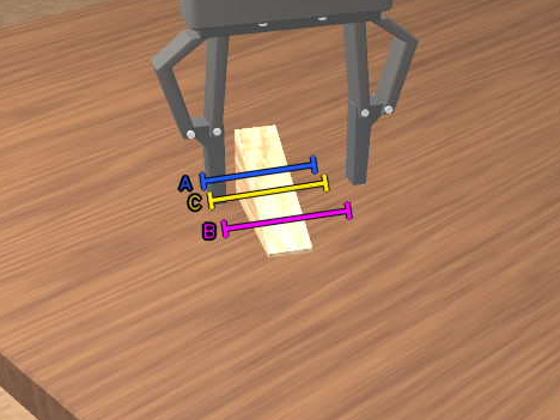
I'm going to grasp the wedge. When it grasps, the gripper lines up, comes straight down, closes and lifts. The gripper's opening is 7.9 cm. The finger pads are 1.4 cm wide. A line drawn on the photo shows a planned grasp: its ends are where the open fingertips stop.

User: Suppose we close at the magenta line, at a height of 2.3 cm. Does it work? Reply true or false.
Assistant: false
